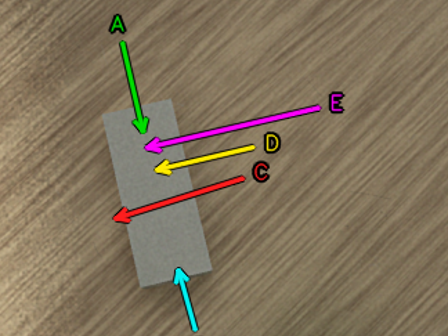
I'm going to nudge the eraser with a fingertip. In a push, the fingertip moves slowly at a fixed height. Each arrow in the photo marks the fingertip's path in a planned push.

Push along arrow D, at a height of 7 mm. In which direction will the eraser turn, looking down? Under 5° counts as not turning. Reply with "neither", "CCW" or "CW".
CCW
